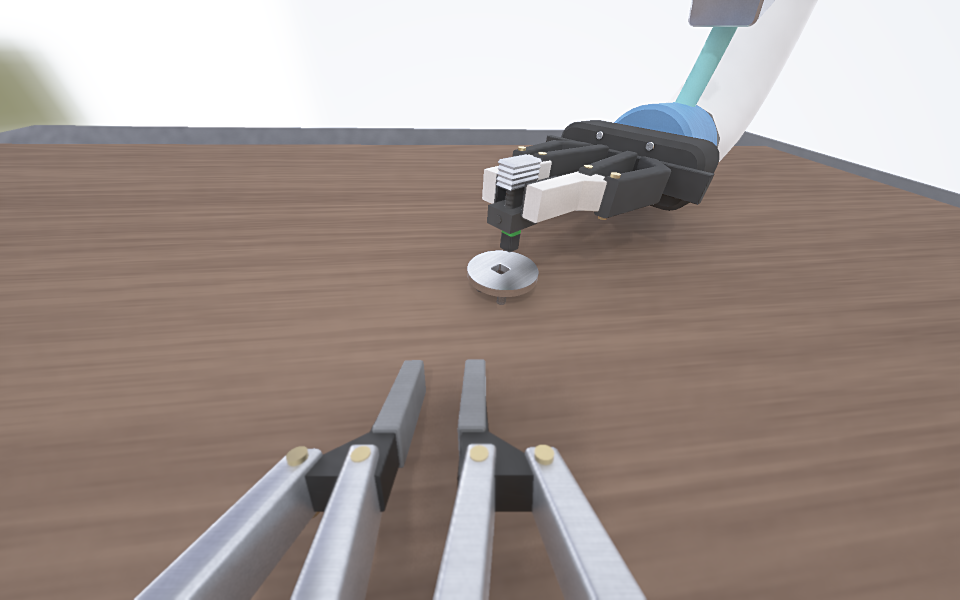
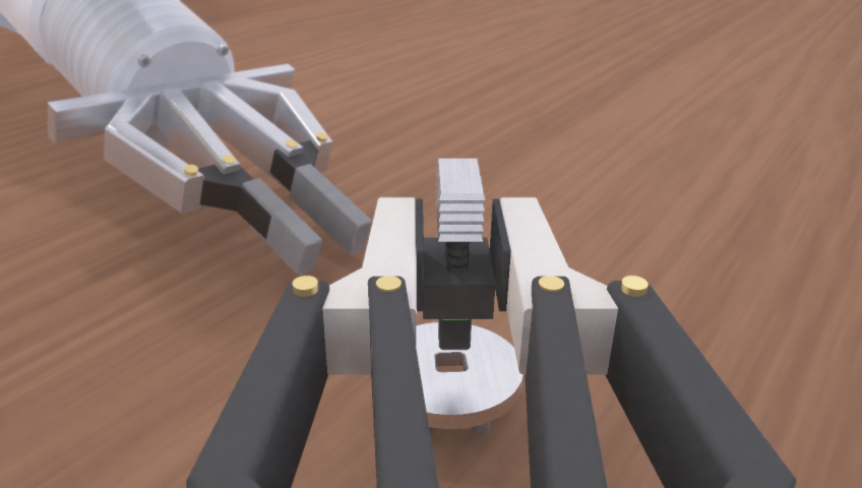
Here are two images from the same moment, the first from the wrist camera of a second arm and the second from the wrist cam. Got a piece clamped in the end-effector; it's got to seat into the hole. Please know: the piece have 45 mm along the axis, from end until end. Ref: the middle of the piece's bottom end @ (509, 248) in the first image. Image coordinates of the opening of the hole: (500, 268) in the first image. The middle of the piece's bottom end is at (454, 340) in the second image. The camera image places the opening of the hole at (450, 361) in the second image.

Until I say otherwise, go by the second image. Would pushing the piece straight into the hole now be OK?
No. Swing the piece's top 2° away from the camera, pivoting on its leading end. Twist it 3° counterclockwise, as seen from its top. Shift the piece 0.7 mm left and 5.7 mm away from the camera. Then guide it straight in.
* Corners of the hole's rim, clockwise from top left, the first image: (490, 268), (499, 263), (511, 268), (501, 274)
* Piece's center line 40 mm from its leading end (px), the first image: (518, 171)
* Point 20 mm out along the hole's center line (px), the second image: (452, 297)
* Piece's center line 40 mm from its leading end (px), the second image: (459, 197)
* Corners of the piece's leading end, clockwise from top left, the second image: (437, 331), (468, 331), (470, 350), (438, 350)
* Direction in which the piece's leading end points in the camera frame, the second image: [0.00, 0.87, 0.50]
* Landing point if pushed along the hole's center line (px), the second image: (453, 375)
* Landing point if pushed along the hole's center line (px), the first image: (507, 264)
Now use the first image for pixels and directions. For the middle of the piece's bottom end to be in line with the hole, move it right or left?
Left
